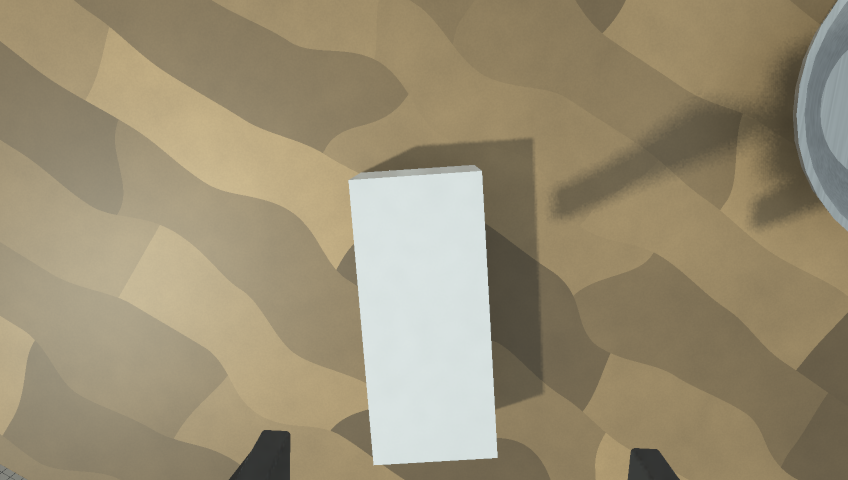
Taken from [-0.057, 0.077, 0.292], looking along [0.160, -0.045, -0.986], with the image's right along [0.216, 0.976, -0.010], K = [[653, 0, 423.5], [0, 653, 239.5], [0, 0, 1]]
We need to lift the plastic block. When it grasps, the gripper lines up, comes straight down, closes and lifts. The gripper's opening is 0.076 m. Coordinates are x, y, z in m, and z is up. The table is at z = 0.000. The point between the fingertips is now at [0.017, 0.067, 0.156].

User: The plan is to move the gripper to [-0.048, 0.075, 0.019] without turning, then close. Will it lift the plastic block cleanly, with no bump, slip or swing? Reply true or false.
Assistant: false

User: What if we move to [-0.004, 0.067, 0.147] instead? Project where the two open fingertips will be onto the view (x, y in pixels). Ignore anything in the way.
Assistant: [275, 356] and [601, 372]

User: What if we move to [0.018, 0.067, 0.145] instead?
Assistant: [300, 440] and [615, 455]

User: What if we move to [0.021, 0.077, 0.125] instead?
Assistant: [352, 405] and [631, 419]

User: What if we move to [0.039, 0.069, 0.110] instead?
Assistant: [346, 447] and [599, 459]
